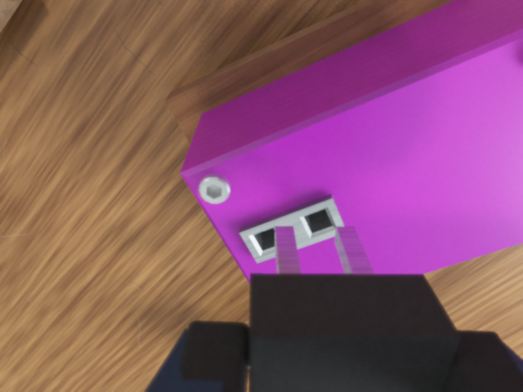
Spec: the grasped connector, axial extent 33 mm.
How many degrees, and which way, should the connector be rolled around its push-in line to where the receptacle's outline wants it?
25.4° counterclockwise.
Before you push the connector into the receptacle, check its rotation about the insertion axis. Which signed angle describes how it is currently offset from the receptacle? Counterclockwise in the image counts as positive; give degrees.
-25.4°
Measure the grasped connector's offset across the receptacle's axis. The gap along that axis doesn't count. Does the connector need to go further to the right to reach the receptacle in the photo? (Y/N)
N
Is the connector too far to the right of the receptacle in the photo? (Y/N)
Y
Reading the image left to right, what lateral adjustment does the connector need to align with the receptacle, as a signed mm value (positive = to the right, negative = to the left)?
-4.3 mm
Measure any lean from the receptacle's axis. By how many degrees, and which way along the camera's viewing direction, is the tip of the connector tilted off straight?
4.4° away from the camera
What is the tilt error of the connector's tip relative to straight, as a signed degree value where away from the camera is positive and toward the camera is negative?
+4.4°
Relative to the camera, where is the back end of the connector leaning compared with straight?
Toward the camera
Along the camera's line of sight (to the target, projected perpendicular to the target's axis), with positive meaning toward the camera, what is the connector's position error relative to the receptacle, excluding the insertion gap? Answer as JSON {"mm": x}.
{"mm": 3.9}
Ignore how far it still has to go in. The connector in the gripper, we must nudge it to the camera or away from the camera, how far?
Away from the camera, 3.9 mm.
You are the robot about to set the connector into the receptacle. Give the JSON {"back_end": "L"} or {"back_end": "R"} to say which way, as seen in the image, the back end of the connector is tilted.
{"back_end": "R"}
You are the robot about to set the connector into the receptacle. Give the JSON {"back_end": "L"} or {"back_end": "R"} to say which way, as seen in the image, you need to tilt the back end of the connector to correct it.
{"back_end": "L"}
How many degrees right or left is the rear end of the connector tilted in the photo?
1.7° right.
